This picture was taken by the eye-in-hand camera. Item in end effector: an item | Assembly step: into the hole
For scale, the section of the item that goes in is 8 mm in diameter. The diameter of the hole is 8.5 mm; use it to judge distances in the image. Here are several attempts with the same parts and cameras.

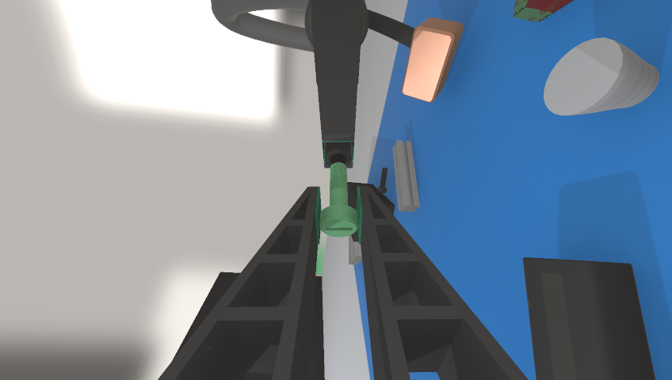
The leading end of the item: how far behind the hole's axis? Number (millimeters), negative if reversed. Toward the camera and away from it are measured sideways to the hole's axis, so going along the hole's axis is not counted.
0.0
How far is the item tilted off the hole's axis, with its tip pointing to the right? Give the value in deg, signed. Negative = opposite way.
0
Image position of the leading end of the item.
(338, 167)

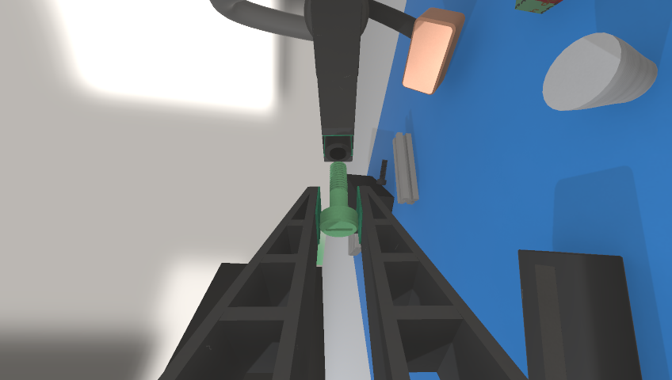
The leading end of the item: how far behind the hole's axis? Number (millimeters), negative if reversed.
0.0
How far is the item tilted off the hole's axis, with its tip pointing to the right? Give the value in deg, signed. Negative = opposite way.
0
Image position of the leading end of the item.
(338, 166)

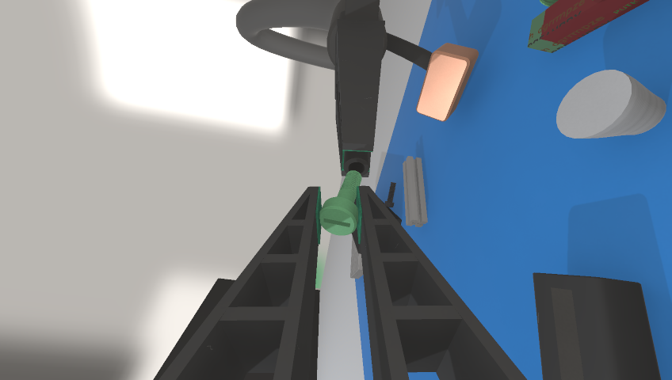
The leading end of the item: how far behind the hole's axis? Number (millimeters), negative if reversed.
-1.6
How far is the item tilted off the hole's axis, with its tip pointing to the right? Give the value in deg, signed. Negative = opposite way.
11
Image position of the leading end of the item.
(354, 177)

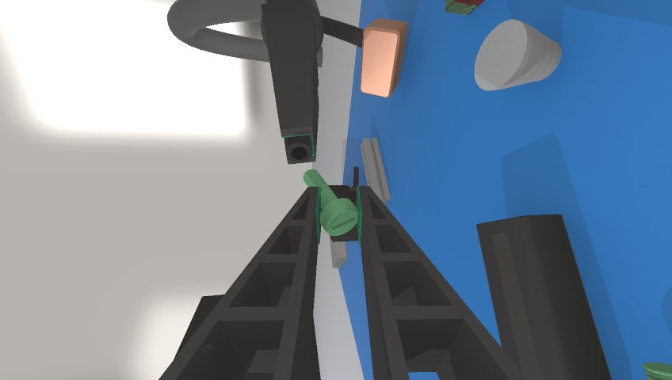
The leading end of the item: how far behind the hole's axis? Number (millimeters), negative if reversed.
2.5
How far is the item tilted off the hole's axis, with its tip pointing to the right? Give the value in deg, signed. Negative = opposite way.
-20
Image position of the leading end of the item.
(310, 175)

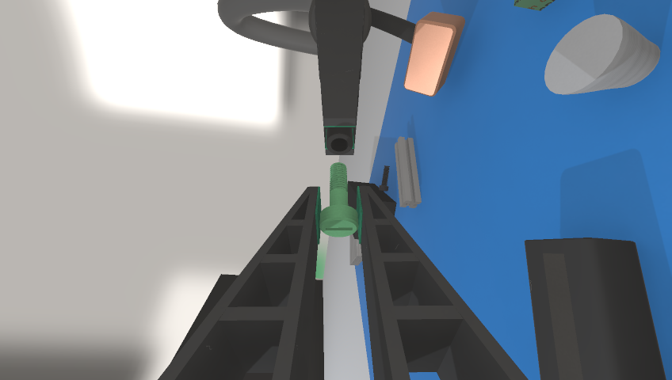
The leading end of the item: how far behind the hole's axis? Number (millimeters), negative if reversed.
4.3
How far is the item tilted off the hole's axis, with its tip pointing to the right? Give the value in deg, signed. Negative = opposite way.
-1
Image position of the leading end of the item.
(338, 167)
